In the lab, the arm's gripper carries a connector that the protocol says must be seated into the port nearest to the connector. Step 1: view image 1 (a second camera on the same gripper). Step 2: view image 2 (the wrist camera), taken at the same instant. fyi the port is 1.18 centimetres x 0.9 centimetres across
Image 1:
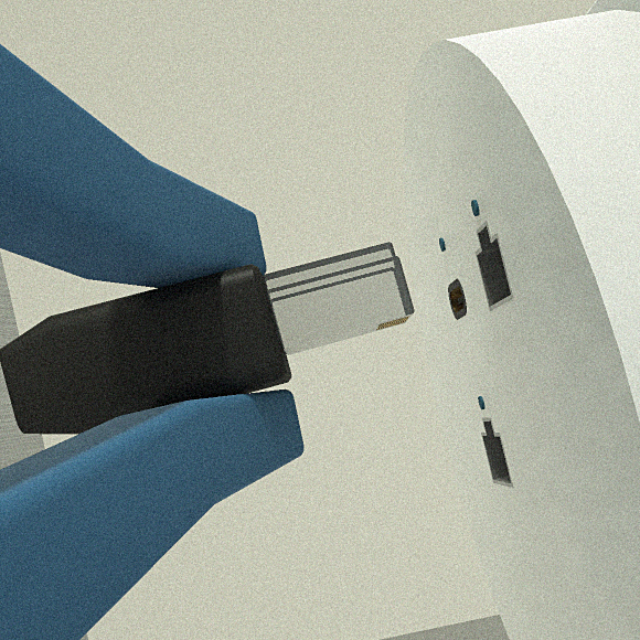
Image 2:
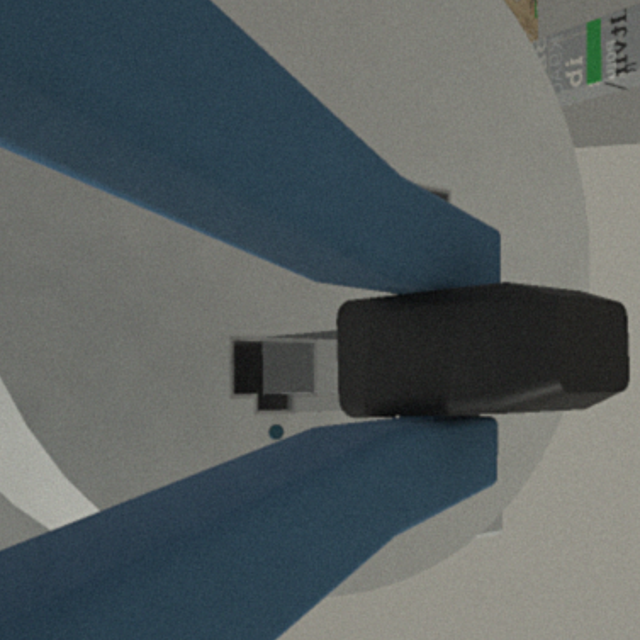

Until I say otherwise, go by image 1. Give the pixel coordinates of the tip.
(403, 290)

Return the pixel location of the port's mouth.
(493, 274)

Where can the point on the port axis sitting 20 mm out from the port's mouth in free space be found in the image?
(333, 310)

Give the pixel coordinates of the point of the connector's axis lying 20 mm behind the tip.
(232, 336)

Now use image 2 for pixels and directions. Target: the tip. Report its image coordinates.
(303, 366)

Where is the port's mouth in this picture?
(275, 367)

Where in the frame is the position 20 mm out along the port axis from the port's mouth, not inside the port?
(377, 365)

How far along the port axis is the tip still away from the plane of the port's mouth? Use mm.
12.0 mm

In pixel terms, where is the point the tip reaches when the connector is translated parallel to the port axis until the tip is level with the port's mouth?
(244, 367)

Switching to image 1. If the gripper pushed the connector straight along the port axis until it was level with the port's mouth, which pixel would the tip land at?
(501, 268)

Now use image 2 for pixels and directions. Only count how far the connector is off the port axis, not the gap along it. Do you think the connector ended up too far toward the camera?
Yes

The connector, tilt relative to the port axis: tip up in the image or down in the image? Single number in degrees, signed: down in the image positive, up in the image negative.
+2

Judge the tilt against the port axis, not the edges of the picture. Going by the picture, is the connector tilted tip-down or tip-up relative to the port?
tip-down

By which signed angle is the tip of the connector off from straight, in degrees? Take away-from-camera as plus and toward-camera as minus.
-3°

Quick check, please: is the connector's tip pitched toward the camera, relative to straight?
Yes

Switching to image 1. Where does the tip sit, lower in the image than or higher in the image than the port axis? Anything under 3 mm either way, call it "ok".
ok
